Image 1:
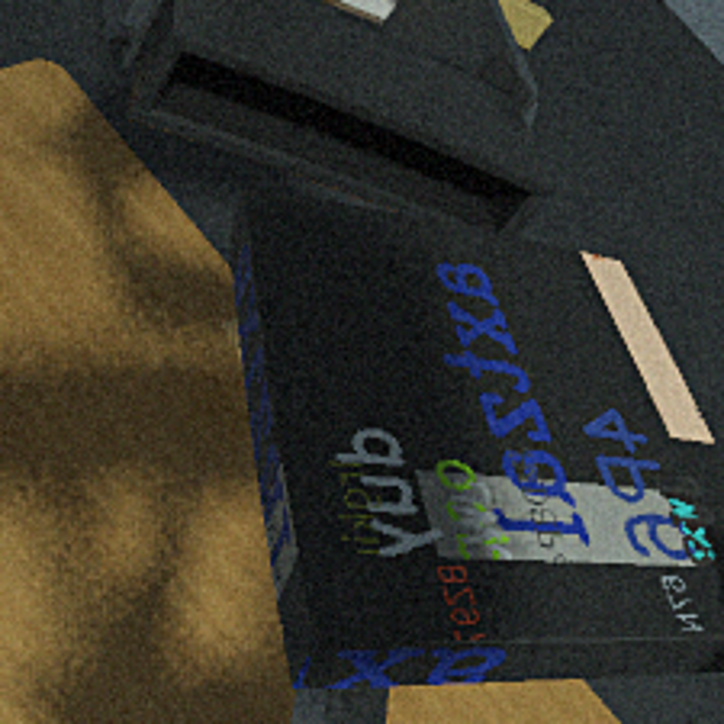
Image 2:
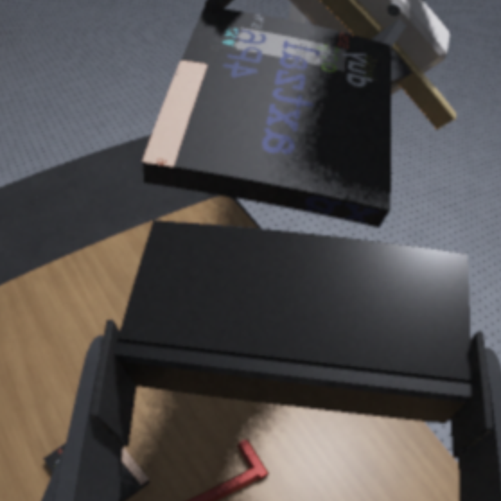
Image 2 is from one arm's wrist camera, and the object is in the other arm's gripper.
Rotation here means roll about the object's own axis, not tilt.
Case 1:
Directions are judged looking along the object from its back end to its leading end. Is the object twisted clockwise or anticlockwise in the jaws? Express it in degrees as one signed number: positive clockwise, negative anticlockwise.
28.8

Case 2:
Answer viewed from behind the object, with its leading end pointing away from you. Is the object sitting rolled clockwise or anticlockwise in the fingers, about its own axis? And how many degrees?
28.8° clockwise

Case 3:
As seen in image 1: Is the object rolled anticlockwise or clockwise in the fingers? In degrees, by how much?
28.8° clockwise

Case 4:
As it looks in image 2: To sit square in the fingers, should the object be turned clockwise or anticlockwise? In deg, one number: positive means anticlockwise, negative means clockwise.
-28.8
